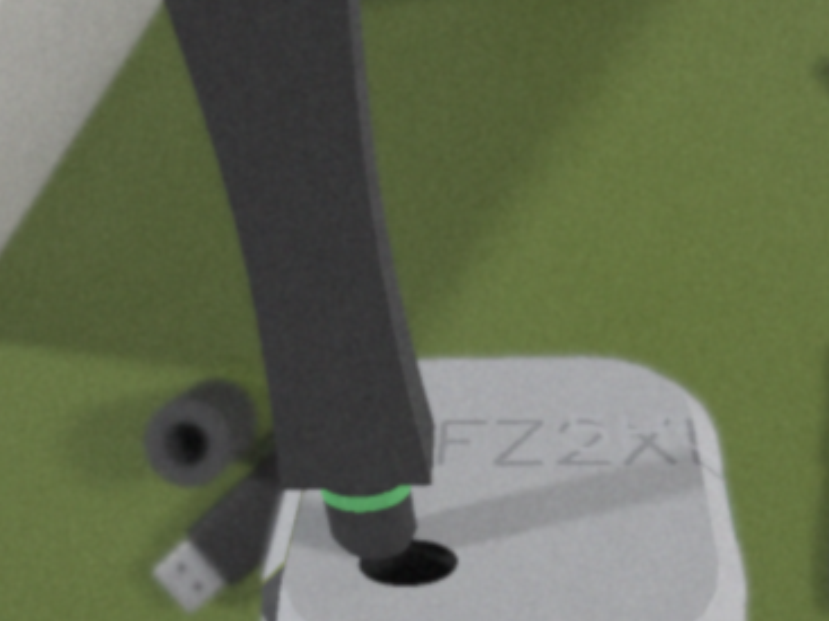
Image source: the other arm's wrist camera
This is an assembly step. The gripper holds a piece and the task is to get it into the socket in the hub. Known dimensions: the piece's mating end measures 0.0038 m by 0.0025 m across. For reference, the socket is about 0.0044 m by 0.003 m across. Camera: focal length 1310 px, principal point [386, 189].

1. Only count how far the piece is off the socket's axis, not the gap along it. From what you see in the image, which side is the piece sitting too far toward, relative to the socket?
The left
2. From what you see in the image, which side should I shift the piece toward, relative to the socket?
The right
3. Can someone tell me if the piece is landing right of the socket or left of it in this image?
It's landing left of it.
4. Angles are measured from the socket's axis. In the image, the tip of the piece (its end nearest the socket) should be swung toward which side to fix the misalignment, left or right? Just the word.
left
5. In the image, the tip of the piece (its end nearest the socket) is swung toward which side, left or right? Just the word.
right
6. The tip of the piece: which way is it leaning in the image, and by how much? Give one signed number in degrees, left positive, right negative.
-3°
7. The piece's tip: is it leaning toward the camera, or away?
away
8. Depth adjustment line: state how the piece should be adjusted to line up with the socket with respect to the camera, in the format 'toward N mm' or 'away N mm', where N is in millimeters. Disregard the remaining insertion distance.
toward 1.2 mm
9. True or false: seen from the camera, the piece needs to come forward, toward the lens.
True
